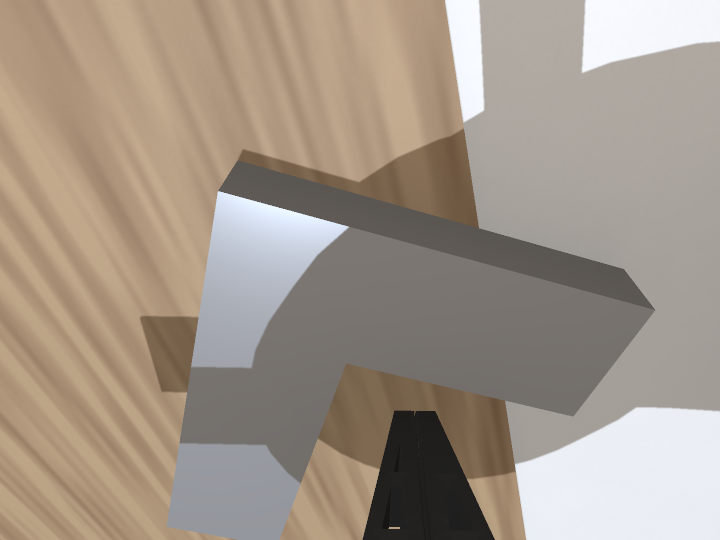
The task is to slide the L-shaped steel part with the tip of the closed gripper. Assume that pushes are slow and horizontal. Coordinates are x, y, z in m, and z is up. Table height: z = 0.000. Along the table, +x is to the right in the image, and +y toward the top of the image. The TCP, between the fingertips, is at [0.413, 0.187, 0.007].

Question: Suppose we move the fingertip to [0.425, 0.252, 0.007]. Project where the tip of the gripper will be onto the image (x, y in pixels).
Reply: [515, 126]

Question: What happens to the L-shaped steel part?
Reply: It slides, and turns counterclockwise by about 35° (seen from above).

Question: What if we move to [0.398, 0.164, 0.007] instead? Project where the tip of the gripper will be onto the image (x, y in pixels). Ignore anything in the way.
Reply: [346, 485]

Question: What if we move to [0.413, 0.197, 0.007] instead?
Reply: [415, 390]

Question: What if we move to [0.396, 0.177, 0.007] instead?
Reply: [334, 450]
